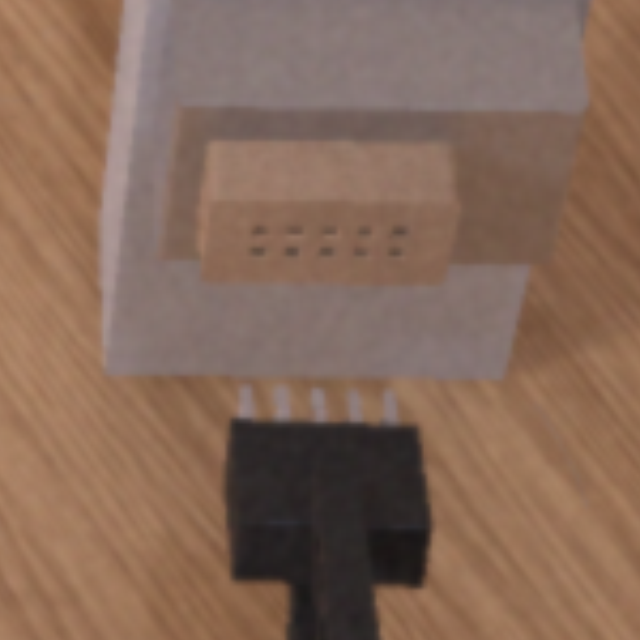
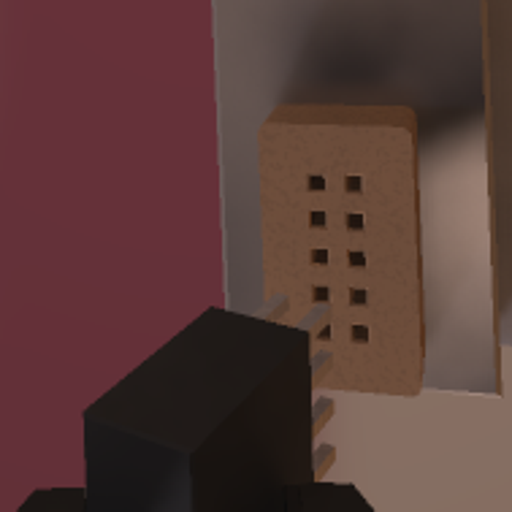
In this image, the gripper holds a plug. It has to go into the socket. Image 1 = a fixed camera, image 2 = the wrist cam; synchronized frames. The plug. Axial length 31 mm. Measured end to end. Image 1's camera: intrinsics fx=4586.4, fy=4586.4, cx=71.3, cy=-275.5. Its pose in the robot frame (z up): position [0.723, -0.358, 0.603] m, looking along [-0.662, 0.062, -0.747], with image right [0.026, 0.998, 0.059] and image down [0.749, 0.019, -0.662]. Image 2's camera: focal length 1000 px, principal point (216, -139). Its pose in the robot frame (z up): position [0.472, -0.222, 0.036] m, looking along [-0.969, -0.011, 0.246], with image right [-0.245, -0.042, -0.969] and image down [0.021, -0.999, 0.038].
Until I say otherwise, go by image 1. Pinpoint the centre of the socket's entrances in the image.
(329, 243)
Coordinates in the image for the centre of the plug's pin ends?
(315, 406)
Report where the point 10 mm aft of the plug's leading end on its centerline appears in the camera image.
(320, 452)
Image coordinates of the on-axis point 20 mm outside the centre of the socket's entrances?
(338, 358)
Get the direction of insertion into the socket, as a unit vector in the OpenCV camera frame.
[-0.03, -0.75, 0.66]
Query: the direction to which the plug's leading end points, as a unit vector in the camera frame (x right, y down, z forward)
[-0.03, -0.53, 0.85]
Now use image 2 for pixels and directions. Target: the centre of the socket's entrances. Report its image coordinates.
(338, 258)
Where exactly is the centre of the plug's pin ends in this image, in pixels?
(306, 398)
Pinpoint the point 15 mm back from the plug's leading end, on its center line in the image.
(237, 477)
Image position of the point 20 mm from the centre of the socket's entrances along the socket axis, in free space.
(316, 327)
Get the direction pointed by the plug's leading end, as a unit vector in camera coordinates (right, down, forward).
[0.51, -0.04, 0.86]
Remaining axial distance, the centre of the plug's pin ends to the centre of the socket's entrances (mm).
28.1 mm
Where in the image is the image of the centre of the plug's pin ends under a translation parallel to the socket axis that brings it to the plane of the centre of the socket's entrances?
(339, 286)
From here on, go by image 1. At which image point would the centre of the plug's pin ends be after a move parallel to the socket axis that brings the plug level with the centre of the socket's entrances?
(303, 242)
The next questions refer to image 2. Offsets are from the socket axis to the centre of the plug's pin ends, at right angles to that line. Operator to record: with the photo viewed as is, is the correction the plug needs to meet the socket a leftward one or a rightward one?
Leftward
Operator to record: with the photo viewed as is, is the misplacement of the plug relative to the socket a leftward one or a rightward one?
Rightward
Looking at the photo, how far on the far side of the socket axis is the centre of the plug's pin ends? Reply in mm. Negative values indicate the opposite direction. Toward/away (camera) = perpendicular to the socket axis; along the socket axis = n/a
3.7
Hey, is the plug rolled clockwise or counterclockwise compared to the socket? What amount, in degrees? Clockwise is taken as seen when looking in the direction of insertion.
clockwise, 1 degree
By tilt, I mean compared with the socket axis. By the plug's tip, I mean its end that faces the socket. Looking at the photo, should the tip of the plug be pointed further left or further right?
It should be pointed further left.
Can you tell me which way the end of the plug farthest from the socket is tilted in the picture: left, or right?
Left
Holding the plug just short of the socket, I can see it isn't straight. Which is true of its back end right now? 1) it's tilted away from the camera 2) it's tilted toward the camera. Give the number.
1
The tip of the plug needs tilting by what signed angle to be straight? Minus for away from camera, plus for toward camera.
-6°
